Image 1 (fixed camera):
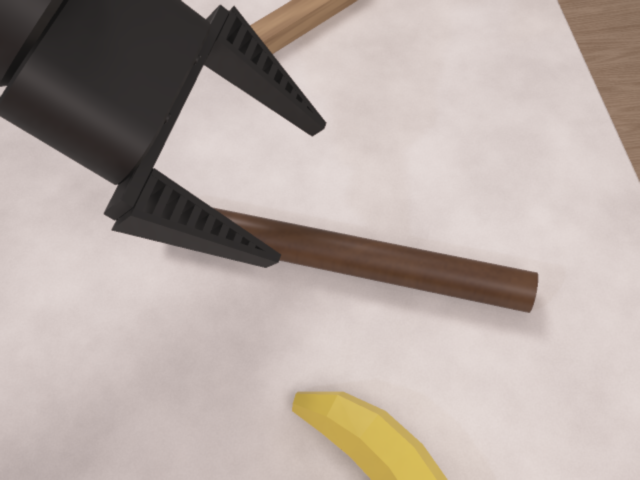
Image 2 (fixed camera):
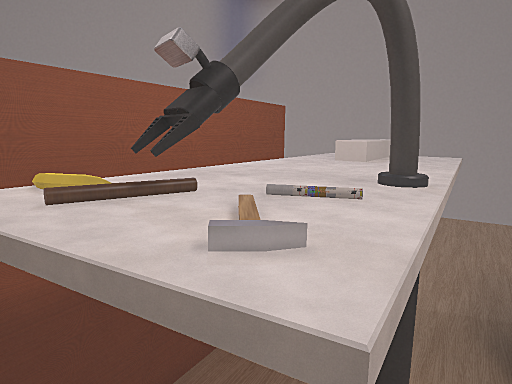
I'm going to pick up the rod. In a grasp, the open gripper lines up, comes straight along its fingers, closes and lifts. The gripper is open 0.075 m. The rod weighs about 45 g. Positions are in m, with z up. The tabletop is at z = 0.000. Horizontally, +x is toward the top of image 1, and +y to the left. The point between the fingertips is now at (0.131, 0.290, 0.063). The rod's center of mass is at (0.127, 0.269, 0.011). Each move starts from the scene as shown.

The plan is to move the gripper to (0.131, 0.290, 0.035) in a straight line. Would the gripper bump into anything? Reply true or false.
false

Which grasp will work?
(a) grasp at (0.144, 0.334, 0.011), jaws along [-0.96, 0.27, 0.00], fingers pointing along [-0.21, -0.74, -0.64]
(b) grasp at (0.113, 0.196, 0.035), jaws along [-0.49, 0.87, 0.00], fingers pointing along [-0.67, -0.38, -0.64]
(a)

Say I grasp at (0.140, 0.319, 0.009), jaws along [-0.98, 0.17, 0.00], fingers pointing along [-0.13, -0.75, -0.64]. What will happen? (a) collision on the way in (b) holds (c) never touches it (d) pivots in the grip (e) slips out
b

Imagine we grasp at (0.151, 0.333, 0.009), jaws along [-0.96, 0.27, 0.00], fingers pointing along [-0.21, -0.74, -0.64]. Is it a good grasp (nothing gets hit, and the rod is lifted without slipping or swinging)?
Yes

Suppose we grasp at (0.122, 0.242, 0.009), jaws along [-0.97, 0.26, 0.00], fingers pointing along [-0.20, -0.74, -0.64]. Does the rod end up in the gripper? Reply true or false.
true
